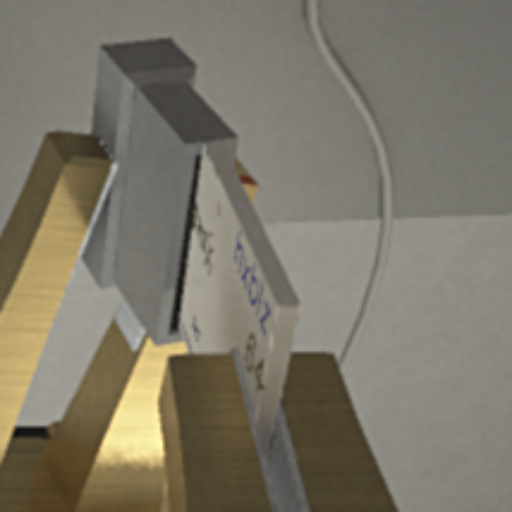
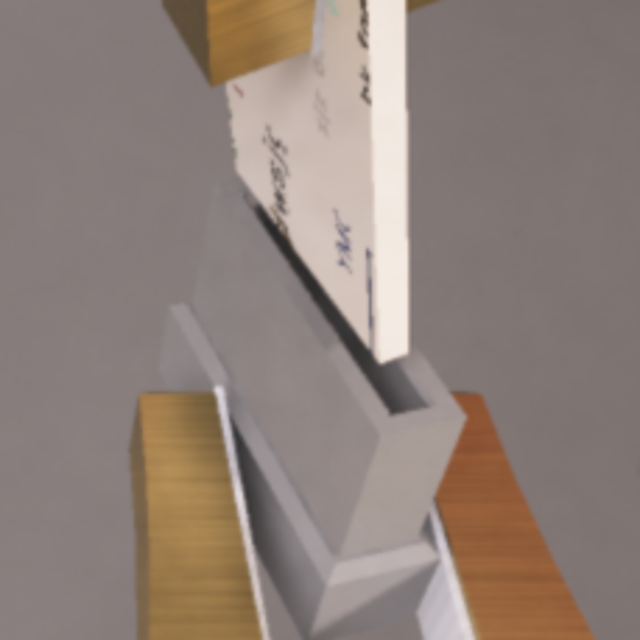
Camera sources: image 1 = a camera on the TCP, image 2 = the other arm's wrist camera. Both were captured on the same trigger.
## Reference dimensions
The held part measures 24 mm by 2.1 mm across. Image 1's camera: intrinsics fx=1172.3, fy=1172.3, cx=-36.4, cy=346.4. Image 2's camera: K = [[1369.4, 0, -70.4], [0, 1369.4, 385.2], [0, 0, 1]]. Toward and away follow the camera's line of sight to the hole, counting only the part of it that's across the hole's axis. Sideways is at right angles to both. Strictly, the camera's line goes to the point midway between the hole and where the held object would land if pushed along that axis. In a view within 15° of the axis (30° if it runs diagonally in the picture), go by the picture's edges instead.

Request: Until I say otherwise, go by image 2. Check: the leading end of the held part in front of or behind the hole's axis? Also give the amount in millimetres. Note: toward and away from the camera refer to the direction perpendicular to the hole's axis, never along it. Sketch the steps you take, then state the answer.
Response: Image 2: leading end at [315, 255], hole at [329, 288]
Image 1: leading end at [199, 239], hole at [194, 248]
Let g be the gap along the axis, d the offset away from image 2's camera, and s the offset to the right in image 2
s ≈ -1.6 mm
In image 2 it looks 2.1 mm out along the axis: 0.75 g + 0.66 d + 0.01 s = 2.1
In image 1 it looks 1.1 mm across the axis (right is positive): 0.95 d + 0.31 s = 1.1
Solving: g = 1.3 mm, d = 1.7 mm
Answer: behind, 1.7 mm
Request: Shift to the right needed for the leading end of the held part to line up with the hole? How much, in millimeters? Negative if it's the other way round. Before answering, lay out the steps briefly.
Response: Leading end at [315, 255], hole at [329, 288]
Gap along the axis ≈ 1.4 mm
Pushed straight in, it lands at [311, 269]
Its miss has a component of 21.8 px to the left
Scale that way ≈ 13.8 px/mm
Offset = 21.8 / 13.8 = 1.6 mm
Answer: 1.6
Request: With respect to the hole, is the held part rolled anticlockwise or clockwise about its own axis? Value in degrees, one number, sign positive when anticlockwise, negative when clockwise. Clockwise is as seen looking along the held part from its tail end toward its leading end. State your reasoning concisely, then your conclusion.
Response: Across its leading end, its midline runs from [302, 260] to [328, 250]
Matched to the hole, that would run from [302, 260] to [328, 250]
So it's rolled about 0°
Answer: 0
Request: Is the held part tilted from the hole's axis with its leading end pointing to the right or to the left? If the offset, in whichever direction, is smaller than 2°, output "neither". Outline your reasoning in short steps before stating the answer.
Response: Leading end at [315, 255]
10 mm back along its center line: [307, 151]
If it were straight, that would be at [343, 147]
The difference has a component of 33.4 px to the left
At about 14.83 px/mm, that's 33.4 / 14.83 = 2.3 mm
Its tail end leans asin(2.3 / 10) = 13° that way, so its leading end points to the right
Answer: right
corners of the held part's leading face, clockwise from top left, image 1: [203, 143], [222, 143], [196, 325], [179, 325]
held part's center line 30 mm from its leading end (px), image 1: [262, 400]
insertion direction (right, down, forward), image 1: [-0.27, -0.61, 0.75]
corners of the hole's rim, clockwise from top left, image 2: [243, 190], [276, 184], [429, 403], [392, 411]
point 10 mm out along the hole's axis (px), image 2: [358, 182]
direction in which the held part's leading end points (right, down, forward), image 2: [0.25, 0.66, 0.71]
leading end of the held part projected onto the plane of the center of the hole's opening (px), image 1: [194, 232]
